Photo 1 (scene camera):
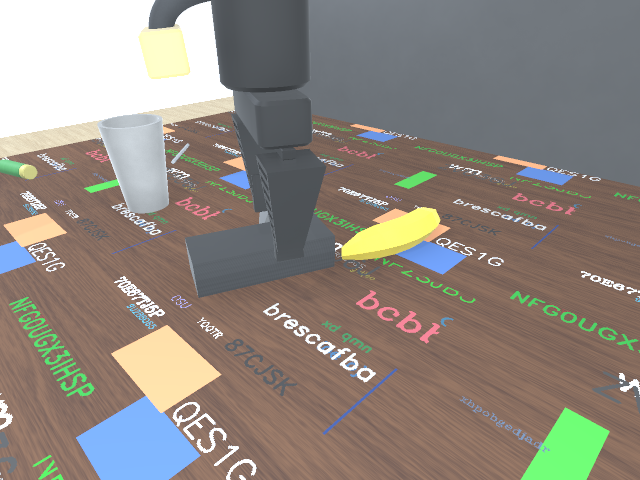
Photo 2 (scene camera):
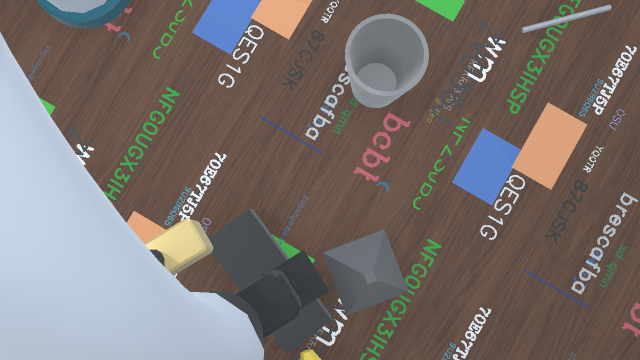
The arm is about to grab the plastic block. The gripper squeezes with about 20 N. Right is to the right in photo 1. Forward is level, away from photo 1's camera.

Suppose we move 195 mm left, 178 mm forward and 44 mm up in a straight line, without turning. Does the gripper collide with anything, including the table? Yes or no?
Yes
